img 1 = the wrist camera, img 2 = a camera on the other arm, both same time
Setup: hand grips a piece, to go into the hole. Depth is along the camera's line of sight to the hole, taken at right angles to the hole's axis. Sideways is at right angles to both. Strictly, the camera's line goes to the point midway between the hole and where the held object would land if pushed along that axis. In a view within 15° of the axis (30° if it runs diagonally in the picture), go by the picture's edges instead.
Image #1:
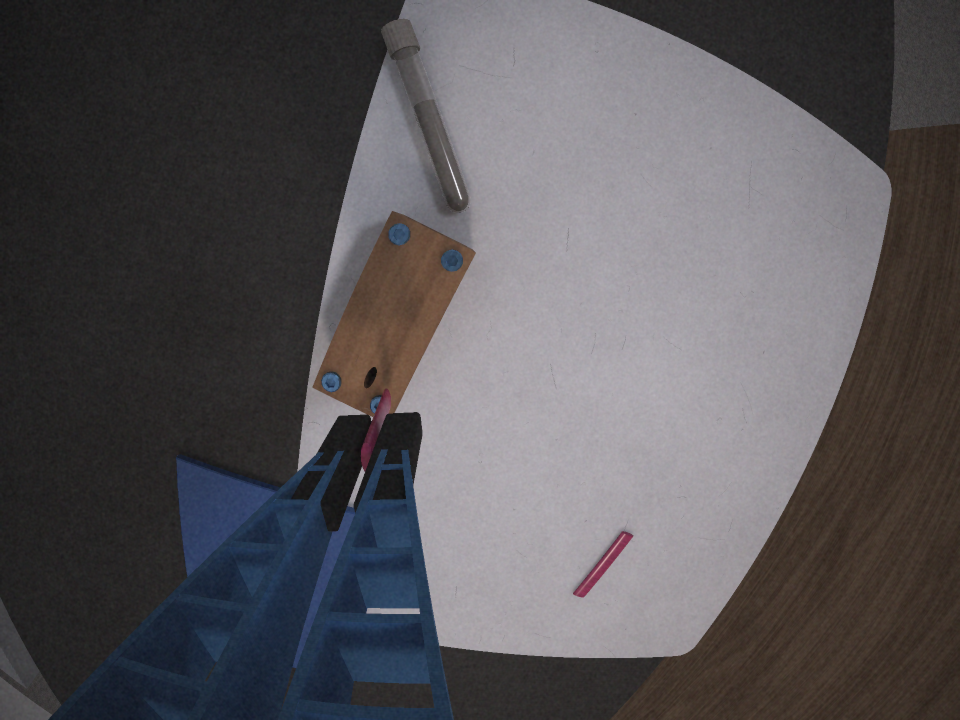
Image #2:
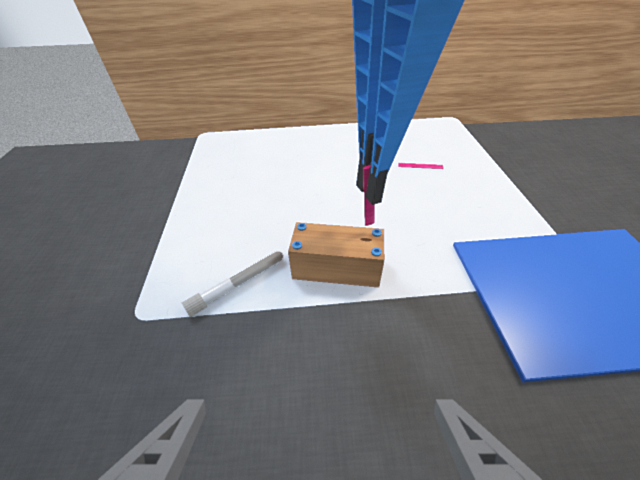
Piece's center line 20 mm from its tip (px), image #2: (369,201)
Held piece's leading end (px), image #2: (369,224)
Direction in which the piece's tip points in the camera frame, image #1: [-0.10, -0.20, 0.97]

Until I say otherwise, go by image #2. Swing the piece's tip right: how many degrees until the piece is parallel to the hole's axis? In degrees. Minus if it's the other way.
-5

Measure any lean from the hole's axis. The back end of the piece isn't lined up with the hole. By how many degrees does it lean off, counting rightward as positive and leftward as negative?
-5°

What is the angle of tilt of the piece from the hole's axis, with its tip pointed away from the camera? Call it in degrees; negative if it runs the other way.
0
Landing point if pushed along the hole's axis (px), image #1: (389,391)
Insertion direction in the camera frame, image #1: [-0.05, -0.28, 0.96]

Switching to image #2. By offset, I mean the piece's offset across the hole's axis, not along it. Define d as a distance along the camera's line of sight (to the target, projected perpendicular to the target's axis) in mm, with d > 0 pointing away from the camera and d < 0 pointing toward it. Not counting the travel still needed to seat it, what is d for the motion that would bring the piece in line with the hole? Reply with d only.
-8.0

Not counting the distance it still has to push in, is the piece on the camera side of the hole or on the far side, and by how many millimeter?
On the far side, 8.0 mm.

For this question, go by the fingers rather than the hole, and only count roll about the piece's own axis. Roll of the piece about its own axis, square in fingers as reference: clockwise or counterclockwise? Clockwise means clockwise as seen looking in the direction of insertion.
Clockwise
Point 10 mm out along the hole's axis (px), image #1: (364,387)
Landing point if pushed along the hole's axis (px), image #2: (368,231)
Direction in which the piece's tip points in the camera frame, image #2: [0.11, 0.70, 0.71]
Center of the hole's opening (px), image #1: (370,377)
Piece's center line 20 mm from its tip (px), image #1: (379,420)

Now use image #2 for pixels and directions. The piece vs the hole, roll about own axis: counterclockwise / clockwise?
Counterclockwise
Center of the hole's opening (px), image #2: (366,239)
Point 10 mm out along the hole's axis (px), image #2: (367,229)
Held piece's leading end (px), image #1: (386,400)

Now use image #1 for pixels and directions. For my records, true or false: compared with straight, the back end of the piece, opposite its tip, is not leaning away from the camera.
True

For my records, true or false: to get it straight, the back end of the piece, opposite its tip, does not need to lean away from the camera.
False
